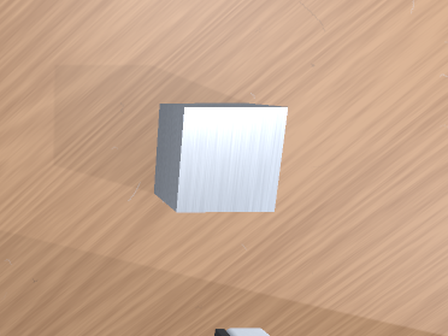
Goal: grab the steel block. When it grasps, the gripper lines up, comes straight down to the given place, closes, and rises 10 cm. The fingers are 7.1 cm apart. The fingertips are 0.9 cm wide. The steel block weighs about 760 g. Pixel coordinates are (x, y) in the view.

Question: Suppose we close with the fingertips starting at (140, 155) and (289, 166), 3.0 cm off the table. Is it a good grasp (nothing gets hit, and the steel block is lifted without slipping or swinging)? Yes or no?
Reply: Yes
